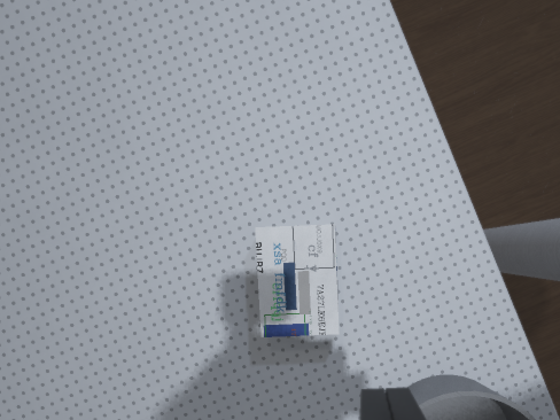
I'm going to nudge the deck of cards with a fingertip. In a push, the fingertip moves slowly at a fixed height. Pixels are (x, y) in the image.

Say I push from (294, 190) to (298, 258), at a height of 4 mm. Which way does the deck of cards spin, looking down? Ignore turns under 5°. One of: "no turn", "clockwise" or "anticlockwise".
no turn
